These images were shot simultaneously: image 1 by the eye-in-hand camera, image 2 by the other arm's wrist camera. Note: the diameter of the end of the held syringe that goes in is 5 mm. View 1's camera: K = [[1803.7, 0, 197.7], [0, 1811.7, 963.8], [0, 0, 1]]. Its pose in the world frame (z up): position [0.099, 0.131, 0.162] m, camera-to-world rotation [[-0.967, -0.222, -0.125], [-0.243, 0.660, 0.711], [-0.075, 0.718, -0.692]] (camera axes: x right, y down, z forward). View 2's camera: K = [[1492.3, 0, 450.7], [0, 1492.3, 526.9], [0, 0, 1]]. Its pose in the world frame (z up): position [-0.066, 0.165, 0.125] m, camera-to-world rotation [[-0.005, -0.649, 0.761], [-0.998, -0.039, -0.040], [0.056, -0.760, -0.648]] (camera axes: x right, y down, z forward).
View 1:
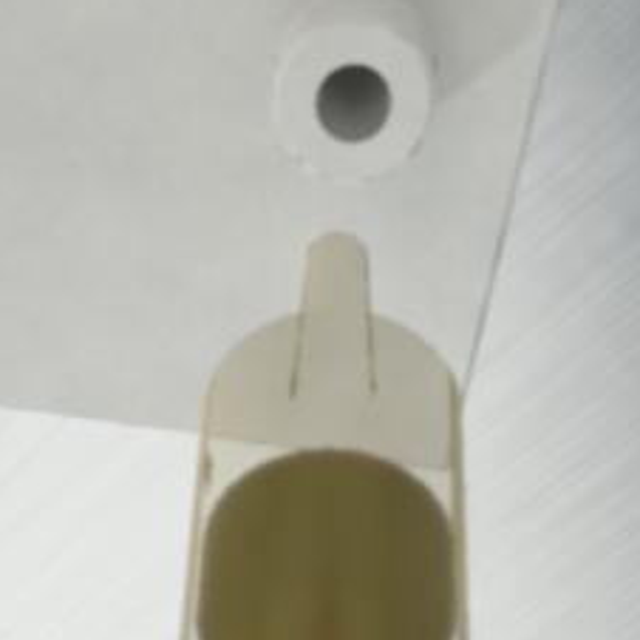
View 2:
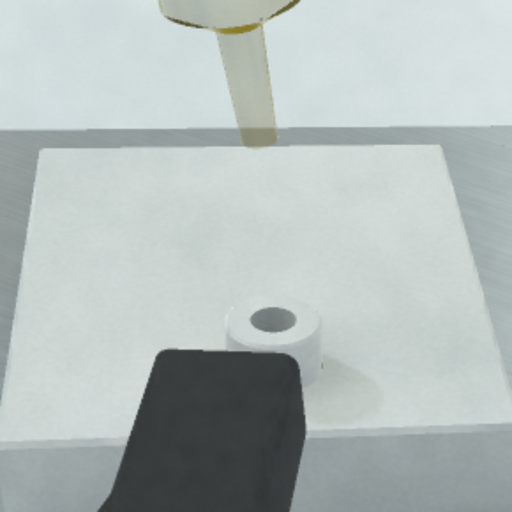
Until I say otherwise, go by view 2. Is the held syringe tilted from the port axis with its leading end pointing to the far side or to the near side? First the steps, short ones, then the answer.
If it were straight, the held syringe would be seen about 64° from end-on
It's seen about 63° from end-on
Its tail end leans 64 - 63 = 1° to the near side, so its leading end points to the far side
Answer: far side

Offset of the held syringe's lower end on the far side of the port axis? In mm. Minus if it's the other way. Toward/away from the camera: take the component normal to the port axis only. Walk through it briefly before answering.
View 2: leading end at (259, 139), port at (273, 319)
View 1: leading end at (337, 259), port at (353, 104)
Let g be the gap along the axis, d the offset away from view 2's camera, and s the offset to the right in view 2
s ≈ -1.0 mm
In view 2 it looks 19.6 mm out along the axis: 0.84 g + 0.54 d = 19.6
In view 1 it looks -0.6 mm across the axis (right is positive): -0.99 d + 0.16 s = -0.6
Solving: g = 23.0 mm, d = 0.4 mm
Answer: 0.4

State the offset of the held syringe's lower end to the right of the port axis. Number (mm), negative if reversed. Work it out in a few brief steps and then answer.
Leading end at (259, 139), port at (273, 319)
Gap along the axis ≈ 22.9 mm
Pushed straight in, it lands at (264, 317)
Its miss has a component of 8.5 px left
Scale that way ≈ 8.42 px/mm
Offset = 8.5 / 8.42 = 1.0 mm
Answer: -1.0
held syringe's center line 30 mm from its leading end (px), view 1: (326, 584)
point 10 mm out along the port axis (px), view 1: (351, 161)
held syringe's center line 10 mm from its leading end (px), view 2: (243, 53)
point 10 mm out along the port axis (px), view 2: (271, 245)
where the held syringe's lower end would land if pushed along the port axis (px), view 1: (344, 117)
